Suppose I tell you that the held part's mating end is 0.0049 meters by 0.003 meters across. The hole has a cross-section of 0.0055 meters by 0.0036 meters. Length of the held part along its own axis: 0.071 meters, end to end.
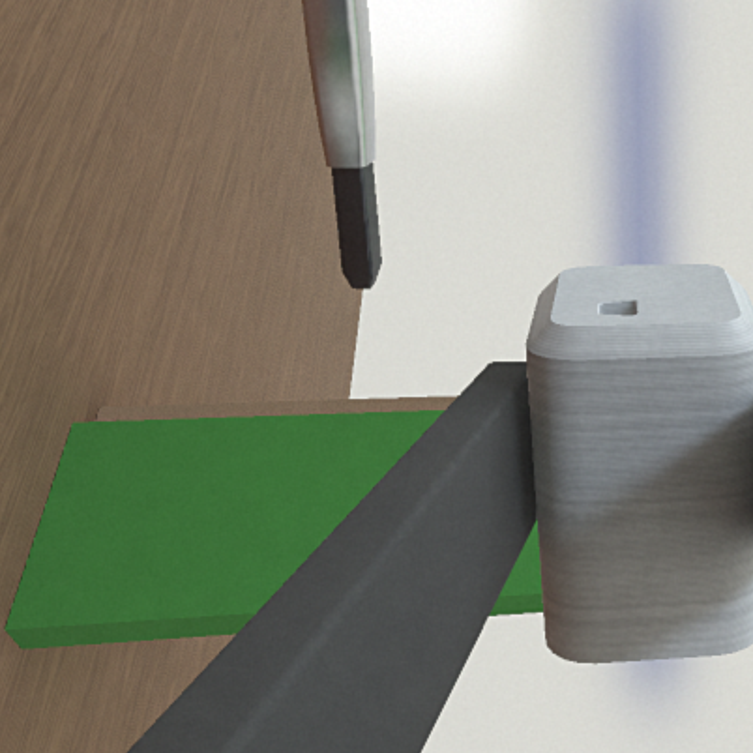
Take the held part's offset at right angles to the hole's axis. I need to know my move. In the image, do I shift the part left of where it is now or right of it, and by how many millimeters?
Right of it, 24 mm

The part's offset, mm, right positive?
-24 mm
